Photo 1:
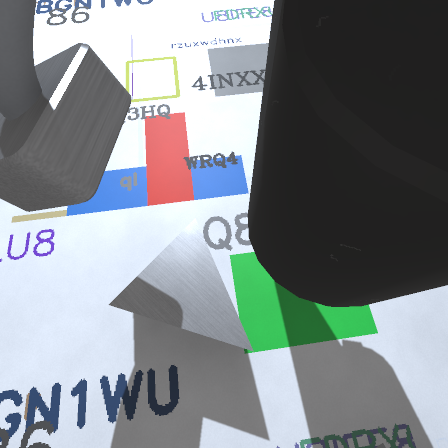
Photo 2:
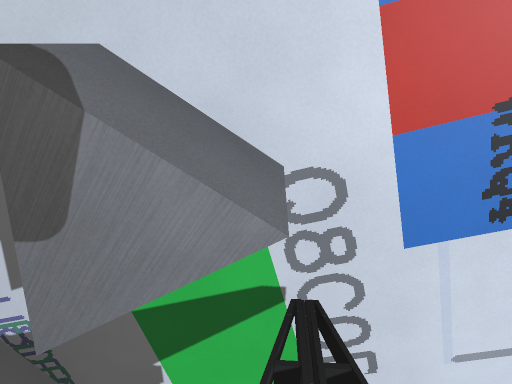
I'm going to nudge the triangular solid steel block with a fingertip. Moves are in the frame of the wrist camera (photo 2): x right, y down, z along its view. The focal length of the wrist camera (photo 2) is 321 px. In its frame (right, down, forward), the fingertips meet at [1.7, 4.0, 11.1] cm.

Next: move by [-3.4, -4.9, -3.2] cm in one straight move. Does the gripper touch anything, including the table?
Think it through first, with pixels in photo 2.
Path of the gripper's tip: [303, 307] to [185, 155]
Height above the table: 1.1 cm to 2.1 cm
After 3.6 cm, a finger hits the triangular solid steel block at [189, 282].
Answer: Yes.
